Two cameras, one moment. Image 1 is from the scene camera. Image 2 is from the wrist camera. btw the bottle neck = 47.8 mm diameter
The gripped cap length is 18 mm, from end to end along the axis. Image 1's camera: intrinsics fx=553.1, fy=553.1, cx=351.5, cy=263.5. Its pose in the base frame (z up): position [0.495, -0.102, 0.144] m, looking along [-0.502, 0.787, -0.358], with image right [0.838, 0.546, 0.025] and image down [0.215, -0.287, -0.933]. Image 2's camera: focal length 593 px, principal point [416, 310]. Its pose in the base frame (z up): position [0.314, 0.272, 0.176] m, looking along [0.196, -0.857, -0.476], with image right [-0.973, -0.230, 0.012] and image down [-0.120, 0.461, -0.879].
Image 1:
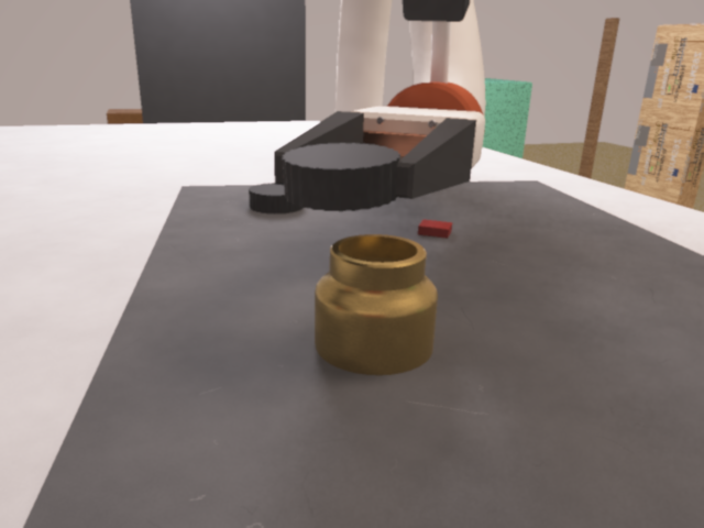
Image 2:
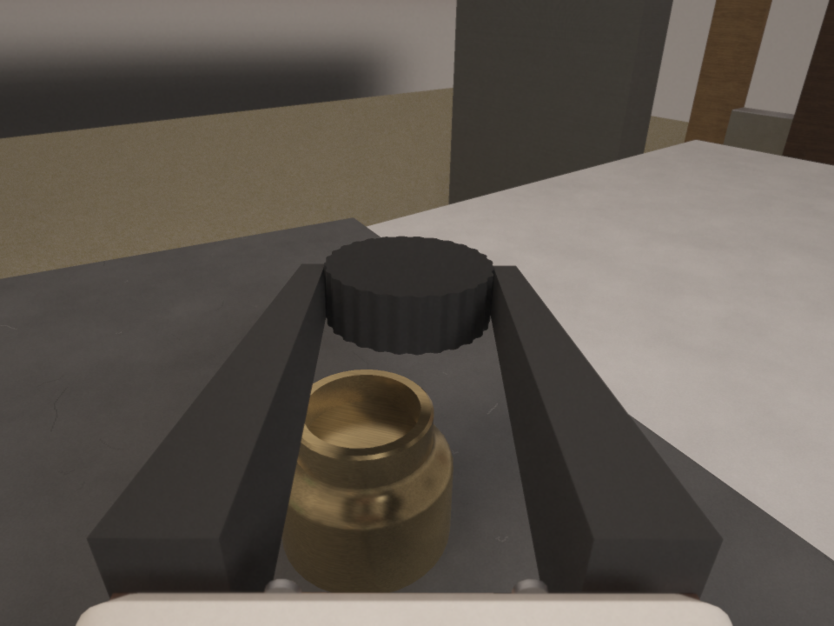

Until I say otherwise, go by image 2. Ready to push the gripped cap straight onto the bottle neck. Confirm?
Not yet. Swing the gripped cap's rear end 3° toward the camera, pivoting on its bottom. Move the gripped cap 16 mm left and 11 mm toward the camera. Then slide it straight on.
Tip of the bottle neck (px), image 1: [378, 248]
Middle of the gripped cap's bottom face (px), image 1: [342, 193]
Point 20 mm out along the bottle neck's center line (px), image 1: [379, 209]
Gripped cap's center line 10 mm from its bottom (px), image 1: [341, 172]
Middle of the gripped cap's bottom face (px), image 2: [408, 314]
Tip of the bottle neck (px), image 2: [362, 408]
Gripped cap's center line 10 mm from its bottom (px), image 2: [409, 286]
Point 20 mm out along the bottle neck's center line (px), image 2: [360, 357]
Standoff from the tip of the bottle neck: 29 mm
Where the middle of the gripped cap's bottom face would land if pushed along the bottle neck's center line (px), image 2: [407, 386]
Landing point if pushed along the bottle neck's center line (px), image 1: [341, 252]
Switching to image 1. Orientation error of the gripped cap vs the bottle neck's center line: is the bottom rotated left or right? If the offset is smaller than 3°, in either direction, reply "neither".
neither
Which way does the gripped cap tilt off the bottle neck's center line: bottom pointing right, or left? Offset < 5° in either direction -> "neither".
neither
